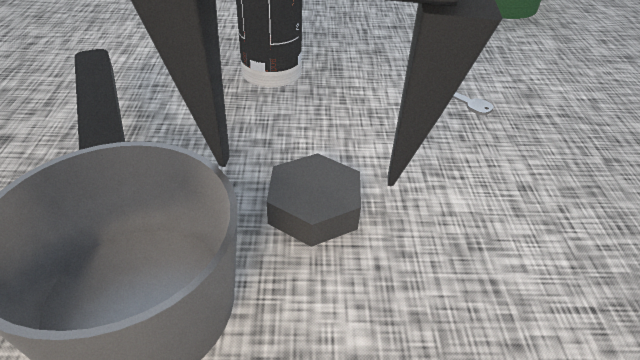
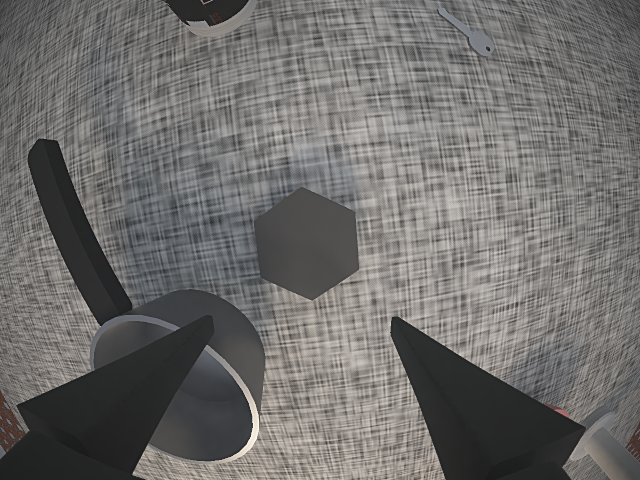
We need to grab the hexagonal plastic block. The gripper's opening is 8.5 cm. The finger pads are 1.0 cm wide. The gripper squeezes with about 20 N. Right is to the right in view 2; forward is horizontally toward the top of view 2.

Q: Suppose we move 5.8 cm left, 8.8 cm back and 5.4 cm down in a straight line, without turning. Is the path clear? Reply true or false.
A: false
